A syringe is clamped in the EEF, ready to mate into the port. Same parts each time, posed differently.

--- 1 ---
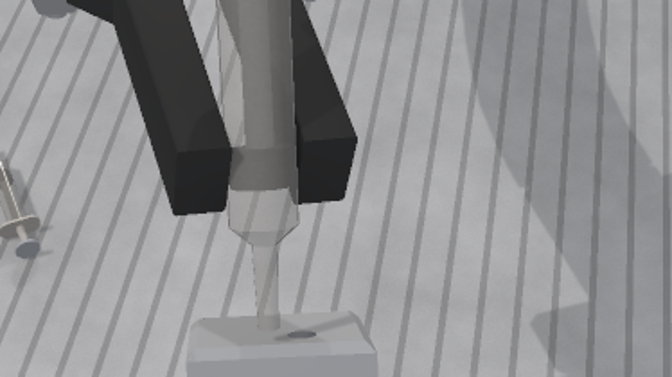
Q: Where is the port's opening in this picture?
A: [301, 334]
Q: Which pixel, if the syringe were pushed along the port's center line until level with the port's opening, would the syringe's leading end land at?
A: [269, 342]
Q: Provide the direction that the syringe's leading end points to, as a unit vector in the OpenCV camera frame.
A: [0.07, 0.98, 0.21]
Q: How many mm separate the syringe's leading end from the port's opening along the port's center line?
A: 2.3 mm

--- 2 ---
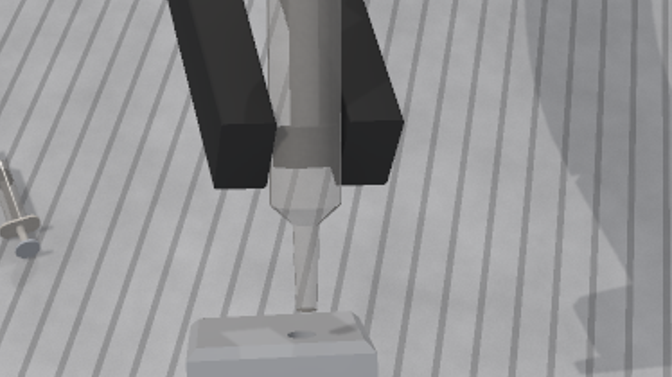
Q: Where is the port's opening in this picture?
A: [301, 334]
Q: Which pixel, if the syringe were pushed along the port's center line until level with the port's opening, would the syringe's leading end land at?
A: [308, 340]
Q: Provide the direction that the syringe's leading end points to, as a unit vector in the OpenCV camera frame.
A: [0.04, 0.98, 0.17]
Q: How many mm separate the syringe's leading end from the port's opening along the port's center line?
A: 5.0 mm

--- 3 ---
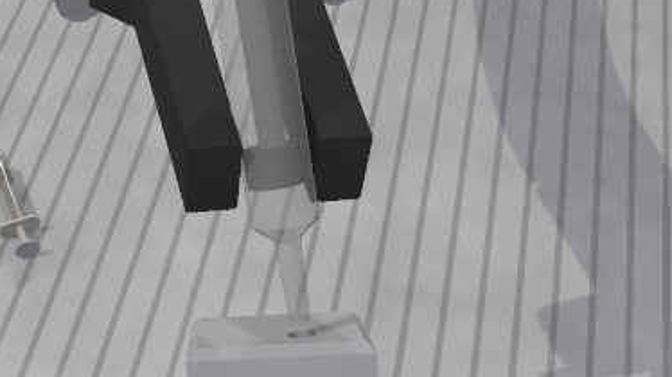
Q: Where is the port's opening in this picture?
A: [301, 334]
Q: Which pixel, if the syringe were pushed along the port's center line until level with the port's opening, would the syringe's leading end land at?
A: [300, 334]
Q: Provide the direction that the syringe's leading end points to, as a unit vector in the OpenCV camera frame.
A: [0.18, 0.95, 0.24]
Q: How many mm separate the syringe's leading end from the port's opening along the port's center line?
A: 2.4 mm

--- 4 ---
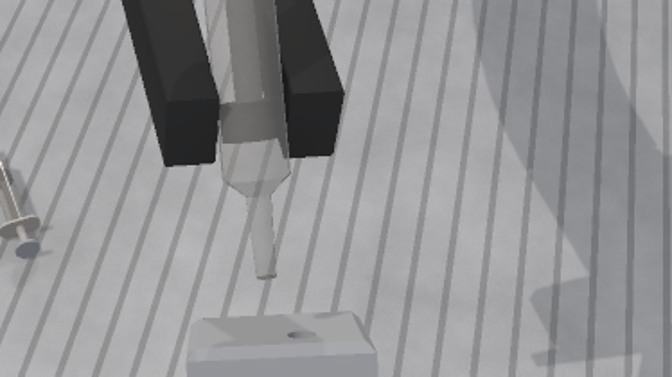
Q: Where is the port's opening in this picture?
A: [301, 334]
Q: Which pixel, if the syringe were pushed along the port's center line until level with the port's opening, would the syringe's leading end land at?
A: [269, 331]
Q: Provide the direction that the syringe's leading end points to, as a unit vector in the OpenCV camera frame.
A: [0.12, 0.97, 0.20]
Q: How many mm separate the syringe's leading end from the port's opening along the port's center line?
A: 9.1 mm

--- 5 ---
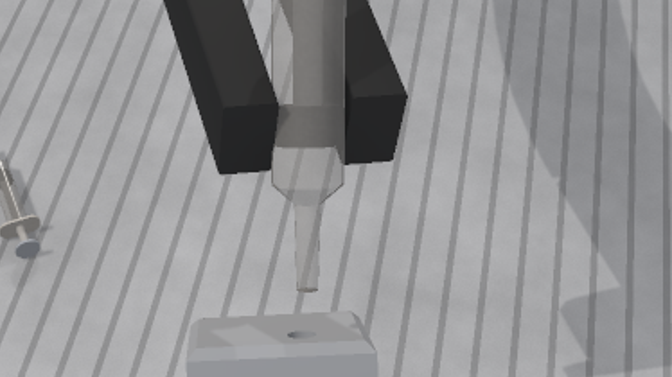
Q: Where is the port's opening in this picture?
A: [301, 334]
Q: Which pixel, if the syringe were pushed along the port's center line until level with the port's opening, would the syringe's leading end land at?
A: [309, 340]
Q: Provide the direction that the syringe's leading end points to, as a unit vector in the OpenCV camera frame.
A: [0.03, 0.98, 0.21]
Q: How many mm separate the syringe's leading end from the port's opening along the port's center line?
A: 8.2 mm

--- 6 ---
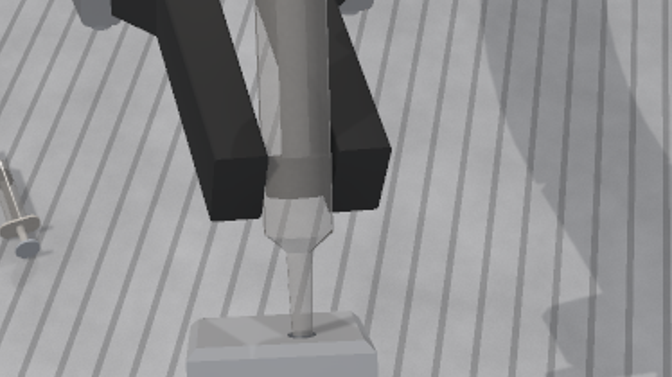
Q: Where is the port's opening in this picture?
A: [301, 334]
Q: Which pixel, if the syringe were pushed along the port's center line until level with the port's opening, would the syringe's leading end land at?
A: [302, 334]
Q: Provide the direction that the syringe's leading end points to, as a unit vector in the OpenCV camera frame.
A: [0.06, 0.98, 0.20]
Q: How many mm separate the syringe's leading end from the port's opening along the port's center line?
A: 0.2 mm

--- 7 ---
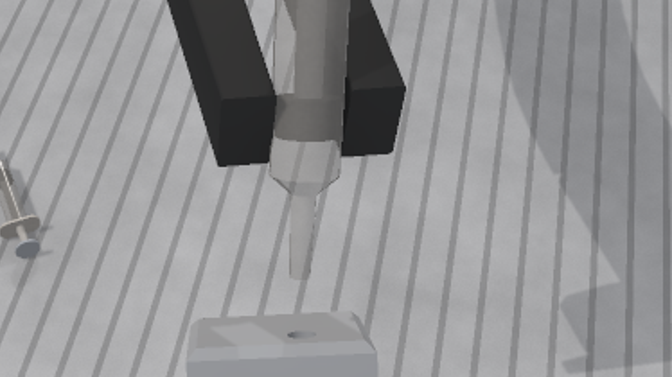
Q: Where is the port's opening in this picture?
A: [301, 334]
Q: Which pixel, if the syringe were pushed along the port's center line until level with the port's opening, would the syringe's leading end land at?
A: [302, 335]
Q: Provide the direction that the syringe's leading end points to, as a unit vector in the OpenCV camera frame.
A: [0.00, 0.96, 0.29]
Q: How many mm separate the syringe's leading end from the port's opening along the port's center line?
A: 9.6 mm
